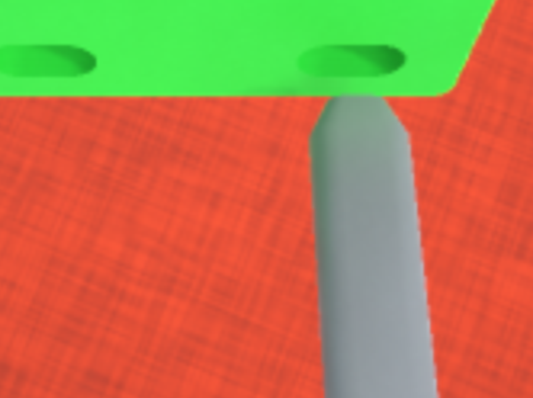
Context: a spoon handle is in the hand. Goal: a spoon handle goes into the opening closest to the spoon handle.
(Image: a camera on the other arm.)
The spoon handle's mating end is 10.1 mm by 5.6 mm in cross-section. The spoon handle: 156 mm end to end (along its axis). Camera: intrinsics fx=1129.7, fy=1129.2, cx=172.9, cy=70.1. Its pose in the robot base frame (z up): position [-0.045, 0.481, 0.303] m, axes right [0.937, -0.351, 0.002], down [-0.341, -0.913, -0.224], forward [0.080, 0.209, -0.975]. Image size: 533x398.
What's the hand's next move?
It's lined up and straight, so push it straight in.
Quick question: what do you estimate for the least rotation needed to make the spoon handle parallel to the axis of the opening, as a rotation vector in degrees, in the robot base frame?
[0, 0, 0]
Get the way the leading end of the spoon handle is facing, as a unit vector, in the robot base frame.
[0.34, 0.90, -0.27]
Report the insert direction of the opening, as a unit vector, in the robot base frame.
[0.34, 0.90, -0.27]
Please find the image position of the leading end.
(355, 102)
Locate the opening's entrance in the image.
(351, 61)
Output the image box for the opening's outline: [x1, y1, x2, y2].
[296, 44, 406, 77]
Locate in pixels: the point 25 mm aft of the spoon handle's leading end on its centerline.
(376, 348)
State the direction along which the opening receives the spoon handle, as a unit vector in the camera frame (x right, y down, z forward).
[0.00, -0.88, 0.48]
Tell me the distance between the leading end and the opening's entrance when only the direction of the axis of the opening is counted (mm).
4.8 mm
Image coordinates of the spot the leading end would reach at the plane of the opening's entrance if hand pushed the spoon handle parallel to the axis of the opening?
(351, 61)
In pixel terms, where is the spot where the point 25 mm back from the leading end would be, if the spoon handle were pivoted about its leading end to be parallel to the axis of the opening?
(376, 348)
